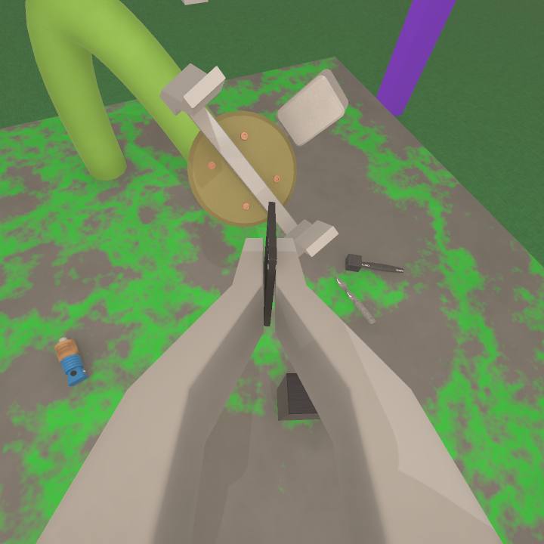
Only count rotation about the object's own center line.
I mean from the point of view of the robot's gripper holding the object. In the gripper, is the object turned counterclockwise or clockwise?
clockwise
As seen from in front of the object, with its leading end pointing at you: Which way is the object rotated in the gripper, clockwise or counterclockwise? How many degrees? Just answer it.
counterclockwise, 4°
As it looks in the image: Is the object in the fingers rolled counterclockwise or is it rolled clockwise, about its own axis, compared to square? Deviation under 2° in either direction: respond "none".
clockwise
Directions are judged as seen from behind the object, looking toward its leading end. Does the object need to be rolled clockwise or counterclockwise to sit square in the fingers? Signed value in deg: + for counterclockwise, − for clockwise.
4
